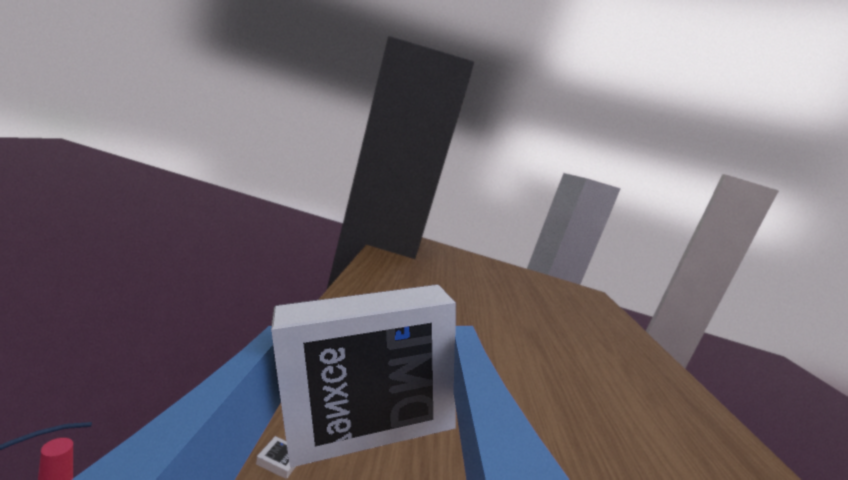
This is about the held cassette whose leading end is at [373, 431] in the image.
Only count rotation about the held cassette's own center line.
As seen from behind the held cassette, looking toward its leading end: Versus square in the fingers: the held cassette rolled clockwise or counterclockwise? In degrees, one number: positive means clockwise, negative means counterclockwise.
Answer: -17
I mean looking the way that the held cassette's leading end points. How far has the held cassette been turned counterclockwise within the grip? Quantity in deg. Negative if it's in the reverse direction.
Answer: 17
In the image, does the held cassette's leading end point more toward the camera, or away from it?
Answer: away
